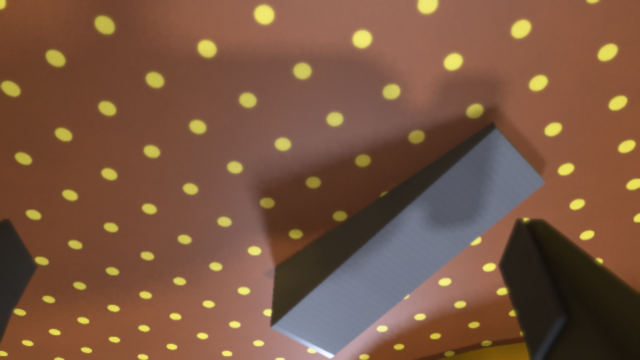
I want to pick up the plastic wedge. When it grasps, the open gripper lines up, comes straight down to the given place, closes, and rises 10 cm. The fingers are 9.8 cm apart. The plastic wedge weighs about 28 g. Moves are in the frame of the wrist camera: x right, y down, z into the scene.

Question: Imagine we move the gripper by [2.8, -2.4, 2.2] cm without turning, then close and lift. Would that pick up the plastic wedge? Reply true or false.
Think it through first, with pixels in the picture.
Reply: Open fingertips: [189, 136] and [582, 136]
Their height above the table: 0.8 cm
Way in: clear.
Between the pads: nothing. They close 0.4 cm short of it.
Answer: false

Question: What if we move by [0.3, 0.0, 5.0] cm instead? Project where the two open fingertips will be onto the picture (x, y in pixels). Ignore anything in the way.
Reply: [135, 223] and [455, 223]

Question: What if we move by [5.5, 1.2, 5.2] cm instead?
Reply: [304, 259] and [618, 258]

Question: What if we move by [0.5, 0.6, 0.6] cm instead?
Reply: [66, 266] and [520, 266]
